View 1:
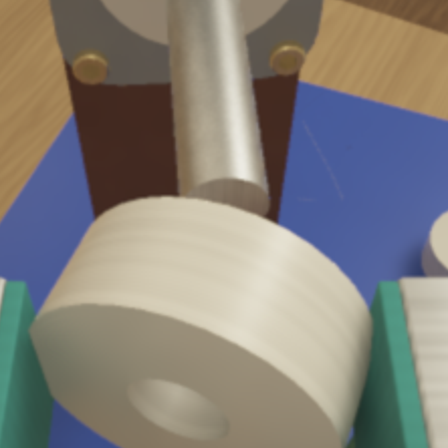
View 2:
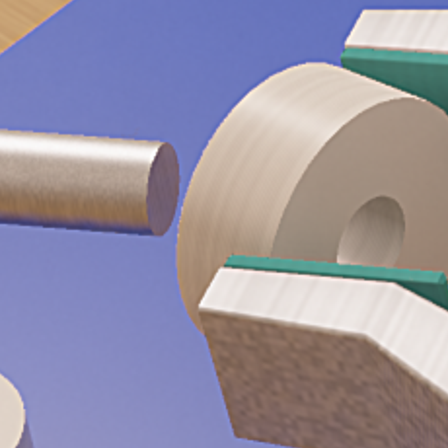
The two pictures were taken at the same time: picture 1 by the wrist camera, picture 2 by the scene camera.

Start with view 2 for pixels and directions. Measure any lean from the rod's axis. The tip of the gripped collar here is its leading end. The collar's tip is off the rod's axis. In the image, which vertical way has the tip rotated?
Up

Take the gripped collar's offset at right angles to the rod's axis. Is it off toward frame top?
No

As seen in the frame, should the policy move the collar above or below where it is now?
Above

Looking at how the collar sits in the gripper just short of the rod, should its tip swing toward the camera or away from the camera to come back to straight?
Its tip should swing 21° toward the camera.

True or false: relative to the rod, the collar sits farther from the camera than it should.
False
